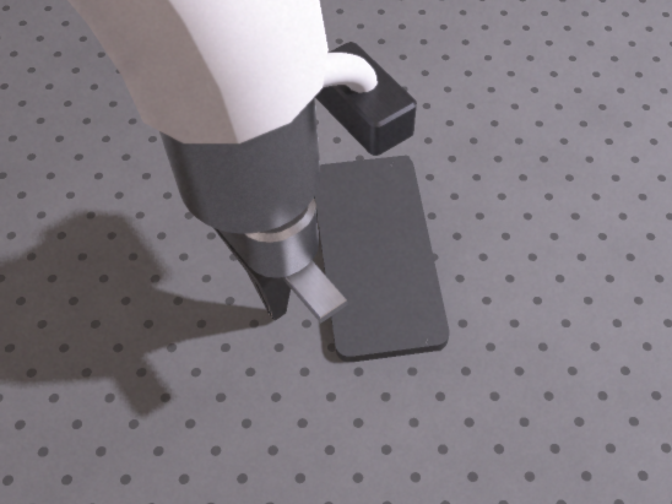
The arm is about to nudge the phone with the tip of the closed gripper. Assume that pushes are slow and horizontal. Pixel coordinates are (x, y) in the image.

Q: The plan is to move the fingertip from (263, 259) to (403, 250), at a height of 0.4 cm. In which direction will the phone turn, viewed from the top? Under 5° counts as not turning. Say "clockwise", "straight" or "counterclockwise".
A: straight

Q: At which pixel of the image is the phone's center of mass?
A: (377, 252)

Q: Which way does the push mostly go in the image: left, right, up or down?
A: right
